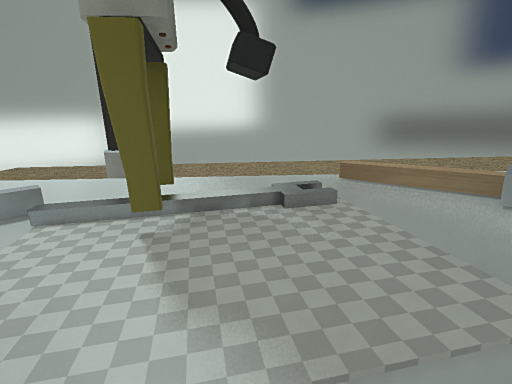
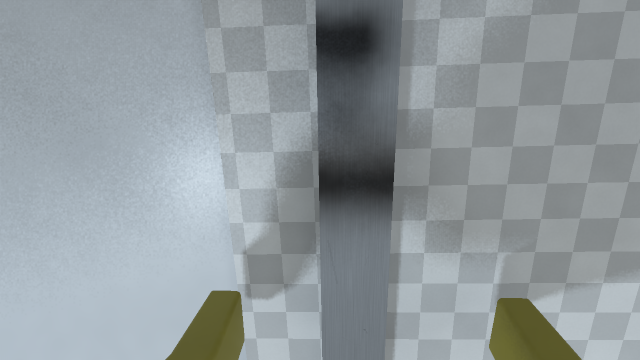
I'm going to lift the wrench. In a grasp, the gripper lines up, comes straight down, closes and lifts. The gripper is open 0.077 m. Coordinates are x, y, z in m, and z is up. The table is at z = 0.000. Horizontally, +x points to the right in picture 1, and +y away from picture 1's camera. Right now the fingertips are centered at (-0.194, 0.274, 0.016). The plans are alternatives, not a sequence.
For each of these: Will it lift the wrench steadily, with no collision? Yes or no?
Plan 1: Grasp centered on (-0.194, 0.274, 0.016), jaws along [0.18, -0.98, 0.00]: No
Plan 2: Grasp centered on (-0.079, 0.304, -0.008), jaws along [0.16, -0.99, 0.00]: No
